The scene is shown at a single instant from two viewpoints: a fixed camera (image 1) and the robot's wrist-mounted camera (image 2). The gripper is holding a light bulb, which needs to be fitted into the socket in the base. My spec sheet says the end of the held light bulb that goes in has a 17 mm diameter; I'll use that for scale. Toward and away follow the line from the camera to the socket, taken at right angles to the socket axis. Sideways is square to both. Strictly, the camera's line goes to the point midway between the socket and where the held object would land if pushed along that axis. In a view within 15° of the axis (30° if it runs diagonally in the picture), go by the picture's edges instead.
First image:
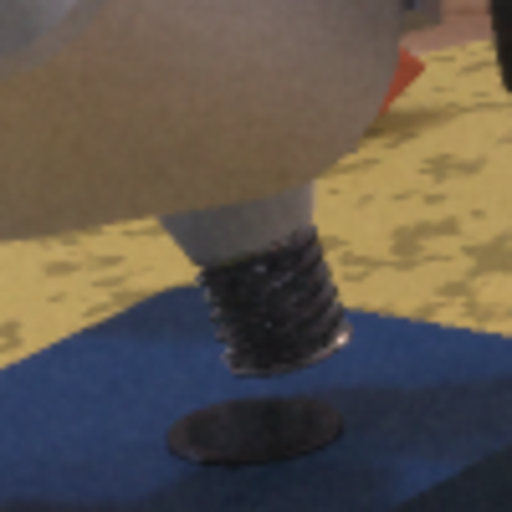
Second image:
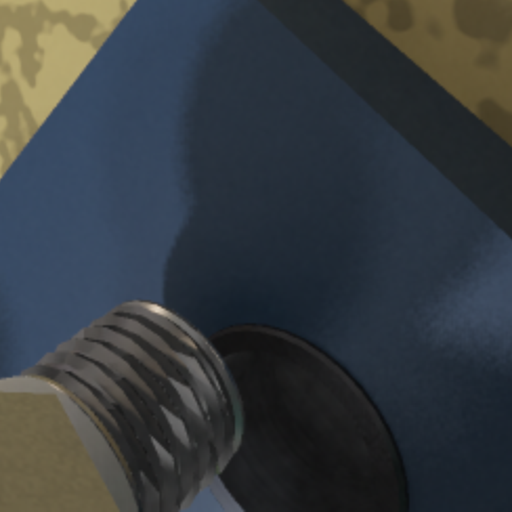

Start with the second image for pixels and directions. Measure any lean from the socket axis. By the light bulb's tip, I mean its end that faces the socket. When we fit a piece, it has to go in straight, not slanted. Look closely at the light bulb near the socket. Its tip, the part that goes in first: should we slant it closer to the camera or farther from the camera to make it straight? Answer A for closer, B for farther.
B
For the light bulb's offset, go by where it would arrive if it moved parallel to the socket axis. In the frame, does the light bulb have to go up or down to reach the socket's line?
It has to go down in the frame.
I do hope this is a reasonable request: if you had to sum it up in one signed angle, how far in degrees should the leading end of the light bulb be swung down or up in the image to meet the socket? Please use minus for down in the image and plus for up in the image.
-7°
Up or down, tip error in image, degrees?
Up 7°
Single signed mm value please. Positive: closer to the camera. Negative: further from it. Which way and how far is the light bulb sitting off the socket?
-1.6
